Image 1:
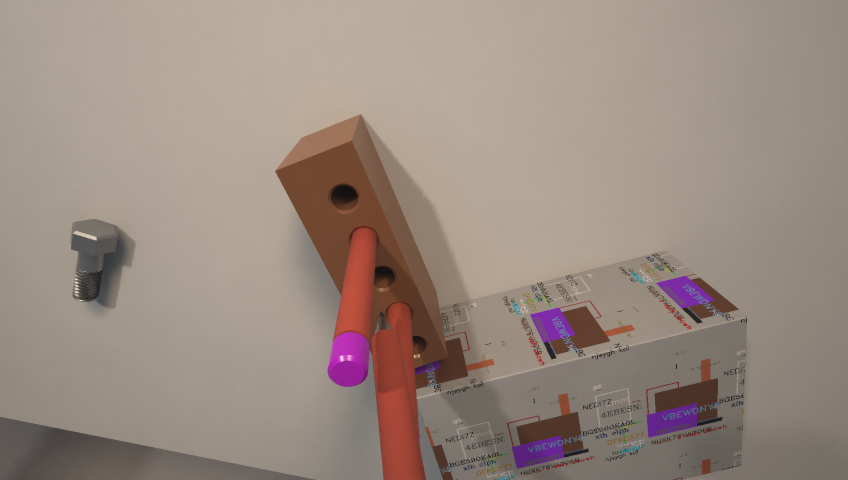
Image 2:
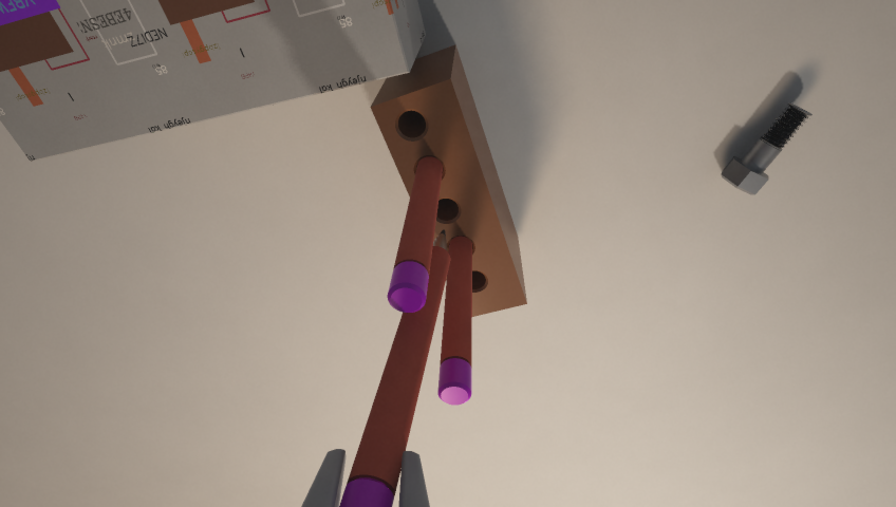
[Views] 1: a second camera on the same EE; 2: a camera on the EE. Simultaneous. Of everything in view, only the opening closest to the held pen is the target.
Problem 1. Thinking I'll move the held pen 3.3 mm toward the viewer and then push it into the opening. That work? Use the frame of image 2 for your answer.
No. That move goes the wrong way. Tilt the held pen's tail end 5° to the right, pivoting on its leading end. Move the held pen 3.3 mm away from the viewer. Then guide it straight in.
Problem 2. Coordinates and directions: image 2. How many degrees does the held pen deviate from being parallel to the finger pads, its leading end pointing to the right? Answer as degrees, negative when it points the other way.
9
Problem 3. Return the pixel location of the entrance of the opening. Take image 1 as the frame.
(382, 278)
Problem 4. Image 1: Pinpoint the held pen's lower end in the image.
(381, 312)
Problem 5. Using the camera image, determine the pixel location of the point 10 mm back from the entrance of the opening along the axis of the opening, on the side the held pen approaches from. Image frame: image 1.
(382, 290)
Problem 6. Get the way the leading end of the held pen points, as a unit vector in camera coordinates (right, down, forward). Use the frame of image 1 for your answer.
[-0.16, -0.40, 0.90]
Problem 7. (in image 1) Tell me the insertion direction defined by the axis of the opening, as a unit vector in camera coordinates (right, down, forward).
[-0.06, -0.41, 0.91]
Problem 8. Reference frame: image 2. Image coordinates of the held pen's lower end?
(443, 230)
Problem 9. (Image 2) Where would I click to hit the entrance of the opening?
(445, 210)
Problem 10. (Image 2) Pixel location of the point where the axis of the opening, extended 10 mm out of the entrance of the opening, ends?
(444, 222)
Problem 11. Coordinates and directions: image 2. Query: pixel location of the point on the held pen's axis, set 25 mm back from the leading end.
(433, 267)
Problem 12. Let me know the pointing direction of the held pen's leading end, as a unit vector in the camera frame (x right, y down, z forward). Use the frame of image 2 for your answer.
[0.14, -0.55, 0.82]
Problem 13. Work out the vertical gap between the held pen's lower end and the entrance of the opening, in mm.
21.9 mm
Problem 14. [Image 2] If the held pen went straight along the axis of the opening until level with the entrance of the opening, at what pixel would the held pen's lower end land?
(446, 204)
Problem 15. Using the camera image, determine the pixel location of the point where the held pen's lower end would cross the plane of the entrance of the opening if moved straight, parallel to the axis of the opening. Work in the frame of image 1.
(382, 285)
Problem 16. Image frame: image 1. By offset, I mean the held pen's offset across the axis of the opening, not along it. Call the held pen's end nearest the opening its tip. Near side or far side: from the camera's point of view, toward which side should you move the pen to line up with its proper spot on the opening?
Near side
